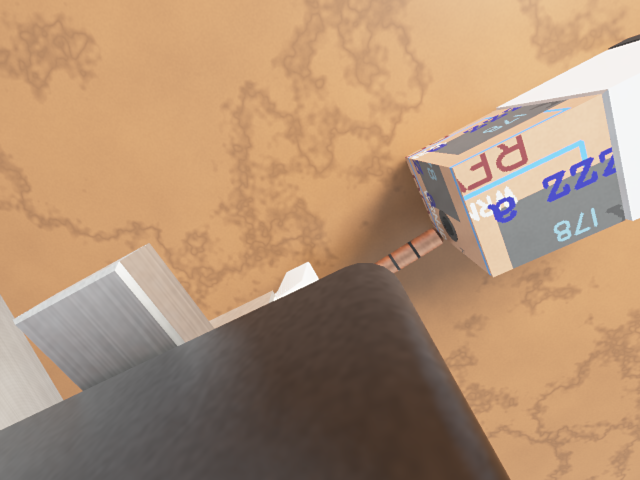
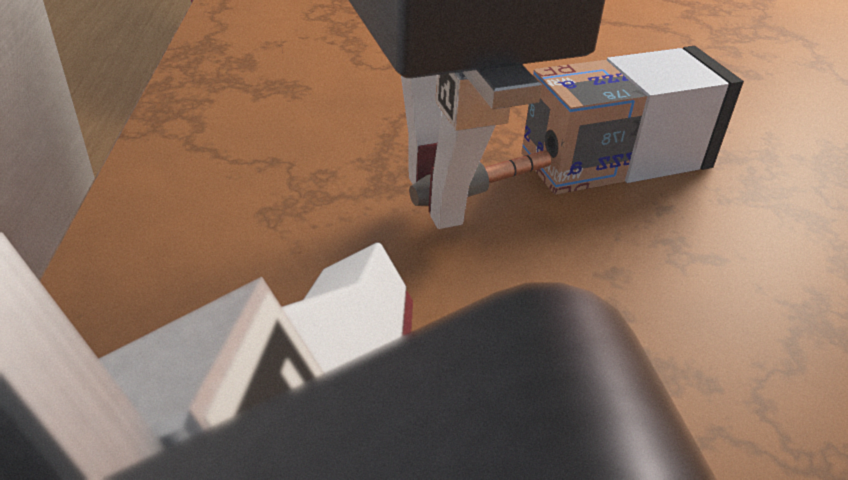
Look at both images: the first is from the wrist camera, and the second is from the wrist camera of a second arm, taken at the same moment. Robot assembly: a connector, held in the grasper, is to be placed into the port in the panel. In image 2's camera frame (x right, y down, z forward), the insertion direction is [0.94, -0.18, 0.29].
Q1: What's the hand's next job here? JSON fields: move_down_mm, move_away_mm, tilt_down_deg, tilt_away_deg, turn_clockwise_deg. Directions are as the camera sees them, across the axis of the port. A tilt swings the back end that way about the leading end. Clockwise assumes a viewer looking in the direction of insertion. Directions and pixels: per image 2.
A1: {"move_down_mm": -5.1, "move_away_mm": 0.2, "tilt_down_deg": -5, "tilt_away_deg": 6, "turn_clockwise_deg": 0}
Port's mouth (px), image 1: (448, 225)
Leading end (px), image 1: (439, 234)
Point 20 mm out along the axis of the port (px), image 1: (388, 253)
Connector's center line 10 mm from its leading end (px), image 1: (412, 250)
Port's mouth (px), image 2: (551, 143)
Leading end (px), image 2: (548, 157)
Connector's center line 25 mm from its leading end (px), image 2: (492, 173)
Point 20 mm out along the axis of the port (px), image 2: (504, 151)
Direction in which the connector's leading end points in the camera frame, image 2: [0.88, -0.27, 0.38]
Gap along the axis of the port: 2 mm
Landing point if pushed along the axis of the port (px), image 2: (553, 156)
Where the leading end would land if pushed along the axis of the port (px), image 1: (446, 230)
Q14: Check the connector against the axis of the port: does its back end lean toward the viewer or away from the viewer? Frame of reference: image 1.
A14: Away
